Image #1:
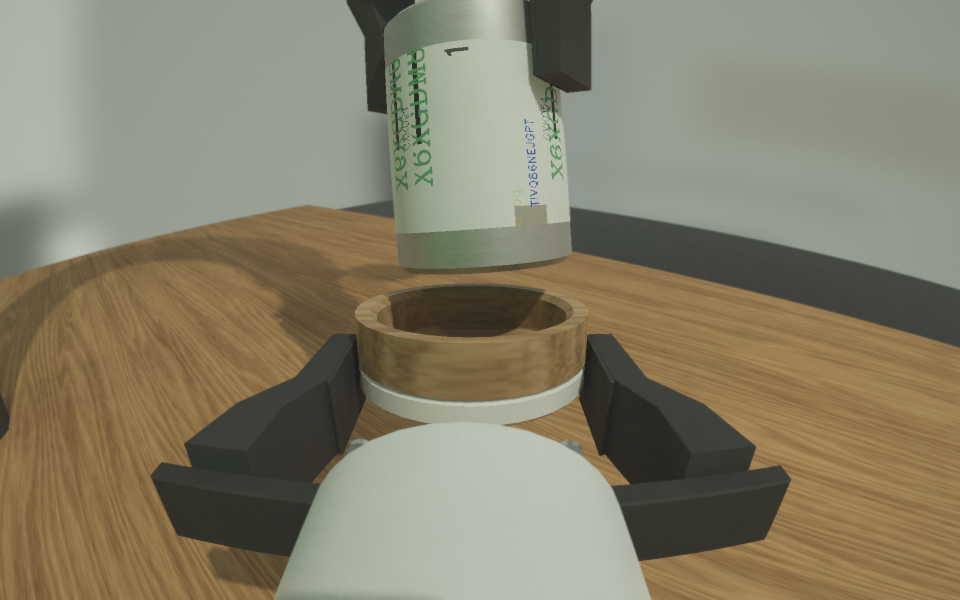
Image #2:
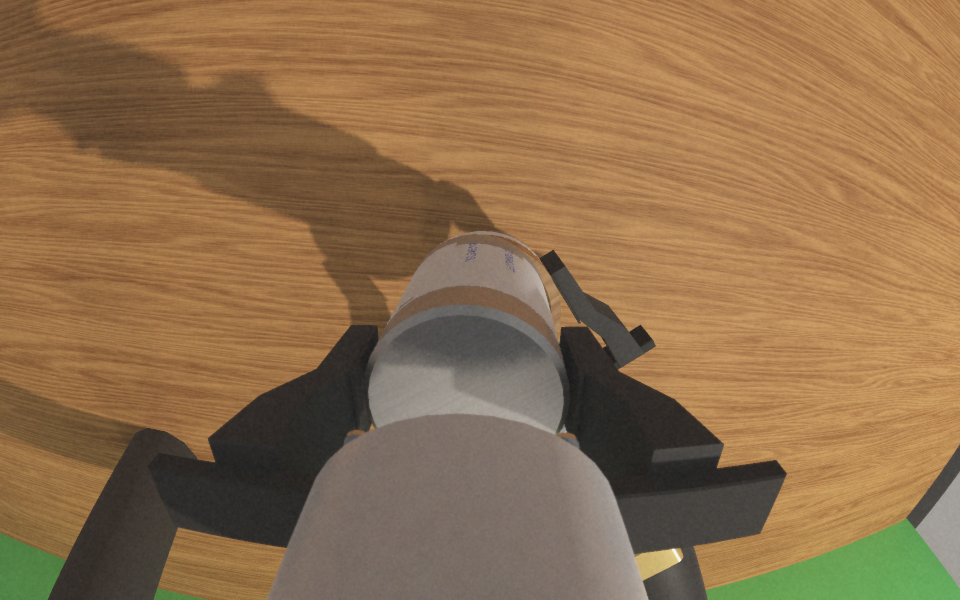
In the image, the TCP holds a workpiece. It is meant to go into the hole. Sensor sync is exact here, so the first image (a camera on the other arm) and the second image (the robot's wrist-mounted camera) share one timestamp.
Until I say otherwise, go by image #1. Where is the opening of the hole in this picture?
(471, 306)
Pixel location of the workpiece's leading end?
(485, 263)
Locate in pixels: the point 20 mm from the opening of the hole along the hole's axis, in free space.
(471, 241)
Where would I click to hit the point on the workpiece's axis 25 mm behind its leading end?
(480, 187)
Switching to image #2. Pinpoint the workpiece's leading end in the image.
(477, 298)
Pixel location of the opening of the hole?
(484, 318)
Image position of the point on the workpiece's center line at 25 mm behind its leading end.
(474, 321)
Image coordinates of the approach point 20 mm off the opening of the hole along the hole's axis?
(487, 336)
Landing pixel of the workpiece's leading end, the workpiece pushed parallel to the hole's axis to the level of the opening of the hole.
(476, 289)
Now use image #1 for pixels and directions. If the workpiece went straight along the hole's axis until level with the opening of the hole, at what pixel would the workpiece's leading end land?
(485, 296)
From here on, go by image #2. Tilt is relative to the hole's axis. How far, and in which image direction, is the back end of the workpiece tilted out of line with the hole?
5° to the left
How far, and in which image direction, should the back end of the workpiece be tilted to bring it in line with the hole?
5° to the right
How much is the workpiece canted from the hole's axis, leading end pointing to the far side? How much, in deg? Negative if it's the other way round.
1
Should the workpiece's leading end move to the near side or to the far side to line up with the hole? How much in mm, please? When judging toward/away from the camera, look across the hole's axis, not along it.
Far side, 14.4 mm
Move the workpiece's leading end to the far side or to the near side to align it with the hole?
Far side
